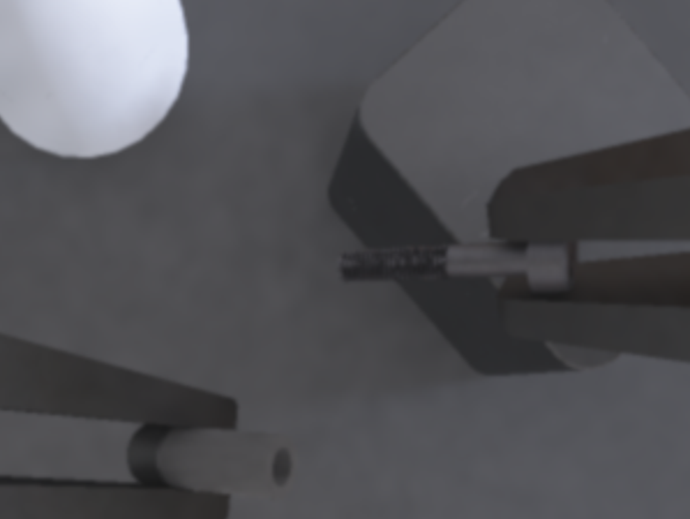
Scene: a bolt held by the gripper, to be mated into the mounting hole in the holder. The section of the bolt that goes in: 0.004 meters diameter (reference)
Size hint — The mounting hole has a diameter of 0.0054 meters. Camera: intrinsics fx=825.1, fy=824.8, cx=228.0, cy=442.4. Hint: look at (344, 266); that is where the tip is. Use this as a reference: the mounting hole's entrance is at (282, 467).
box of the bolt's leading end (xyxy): [337, 250, 350, 282]
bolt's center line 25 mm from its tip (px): (550, 256)
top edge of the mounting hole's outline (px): (282, 447)
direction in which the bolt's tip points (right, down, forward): [-0.84, -0.07, 0.53]
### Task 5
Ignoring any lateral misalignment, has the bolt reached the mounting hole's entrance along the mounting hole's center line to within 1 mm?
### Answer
no
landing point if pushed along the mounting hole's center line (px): (286, 269)
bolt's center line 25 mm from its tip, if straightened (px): (550, 257)
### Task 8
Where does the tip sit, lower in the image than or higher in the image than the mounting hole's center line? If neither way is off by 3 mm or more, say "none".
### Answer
higher
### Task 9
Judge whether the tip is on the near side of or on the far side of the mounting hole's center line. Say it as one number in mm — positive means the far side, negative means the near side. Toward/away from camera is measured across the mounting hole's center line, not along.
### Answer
-0.5
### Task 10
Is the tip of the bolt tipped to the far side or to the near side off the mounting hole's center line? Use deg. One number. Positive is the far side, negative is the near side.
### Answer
0
